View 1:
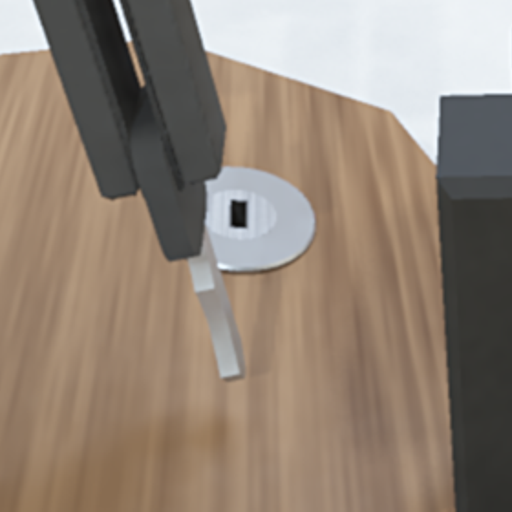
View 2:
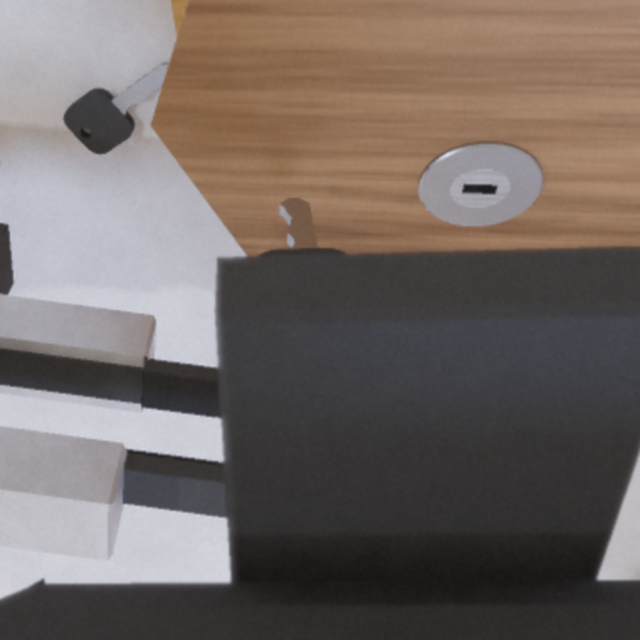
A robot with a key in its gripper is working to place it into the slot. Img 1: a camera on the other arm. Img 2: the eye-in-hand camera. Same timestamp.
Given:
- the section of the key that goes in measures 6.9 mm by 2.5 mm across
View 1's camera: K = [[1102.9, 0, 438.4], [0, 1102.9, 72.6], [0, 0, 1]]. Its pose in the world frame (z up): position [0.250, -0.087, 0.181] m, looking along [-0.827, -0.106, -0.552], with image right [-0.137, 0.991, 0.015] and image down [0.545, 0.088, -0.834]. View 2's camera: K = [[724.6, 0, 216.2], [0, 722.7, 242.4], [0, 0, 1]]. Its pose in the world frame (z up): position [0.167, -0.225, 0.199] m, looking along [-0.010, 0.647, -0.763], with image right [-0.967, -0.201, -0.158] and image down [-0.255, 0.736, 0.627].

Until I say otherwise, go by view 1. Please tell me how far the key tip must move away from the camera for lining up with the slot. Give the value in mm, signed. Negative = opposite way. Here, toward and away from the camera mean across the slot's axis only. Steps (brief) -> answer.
View 1: tip at (236, 375), slot at (238, 214)
View 2: tip at (293, 202), slot at (479, 188)
Let g be the gap along the axis, d the offset away from view 1's camera, and s the offset to the right in view 1
s ≈ 3.5 mm
In view 1 it looks -21.9 mm out along the axis: 0.76 g + 0.65 d - 0.01 s = -21.9
In view 2 it looks -40.7 mm across the axis (right is positive): 0.94 d - 0.34 s = -40.7
Solving: g = 7.2 mm, d = -42.0 mm
Answer: 42.0

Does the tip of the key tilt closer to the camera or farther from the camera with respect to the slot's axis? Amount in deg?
7° closer

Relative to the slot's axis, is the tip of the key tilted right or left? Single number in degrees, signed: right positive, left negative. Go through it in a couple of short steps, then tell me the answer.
Tip at (236, 375)
20 mm back along its center line: (199, 258)
If it were straight, that would be at (254, 268)
The difference has a component of 55.9 px left
At about 7.83 px/mm, that's 55.9 / 7.83 = 7.1 mm
Its back end leans asin(7.1 / 20) = 21° that way, so its tip points right
Answer: 21
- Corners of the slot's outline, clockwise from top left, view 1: (230, 199), (248, 200), (247, 229), (229, 227)
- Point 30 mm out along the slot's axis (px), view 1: (260, 69)
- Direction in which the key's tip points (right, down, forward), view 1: [0.16, 0.88, 0.44]
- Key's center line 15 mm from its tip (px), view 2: (298, 233)
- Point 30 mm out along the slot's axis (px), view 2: (492, 294)
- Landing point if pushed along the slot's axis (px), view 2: (295, 181)
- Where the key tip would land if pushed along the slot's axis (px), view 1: (231, 408)

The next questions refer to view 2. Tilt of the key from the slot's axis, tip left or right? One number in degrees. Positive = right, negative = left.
-10

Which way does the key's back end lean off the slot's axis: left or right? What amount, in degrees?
10° right
